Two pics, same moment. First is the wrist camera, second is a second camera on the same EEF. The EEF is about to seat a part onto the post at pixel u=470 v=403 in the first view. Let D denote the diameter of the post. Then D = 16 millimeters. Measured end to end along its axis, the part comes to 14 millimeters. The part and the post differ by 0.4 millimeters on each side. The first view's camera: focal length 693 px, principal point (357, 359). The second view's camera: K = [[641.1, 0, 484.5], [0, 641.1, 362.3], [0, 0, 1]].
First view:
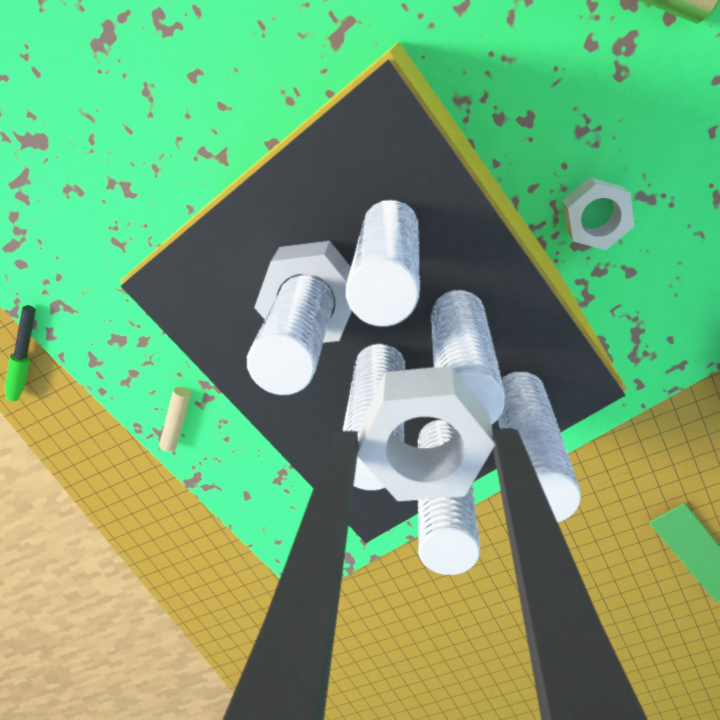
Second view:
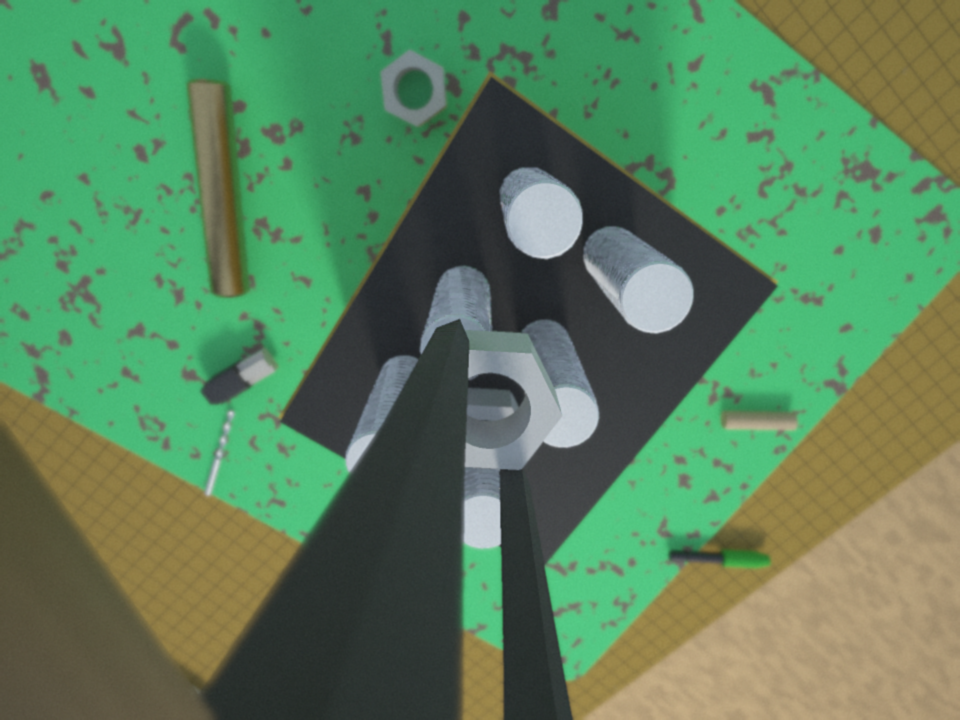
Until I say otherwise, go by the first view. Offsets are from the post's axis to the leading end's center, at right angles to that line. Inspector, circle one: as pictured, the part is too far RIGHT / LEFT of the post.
Left
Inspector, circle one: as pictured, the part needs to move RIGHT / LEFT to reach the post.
Right
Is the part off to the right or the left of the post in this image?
The left
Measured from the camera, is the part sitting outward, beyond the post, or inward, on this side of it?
Outward
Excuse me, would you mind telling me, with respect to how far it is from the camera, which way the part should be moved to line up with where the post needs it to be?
Nearer the camera
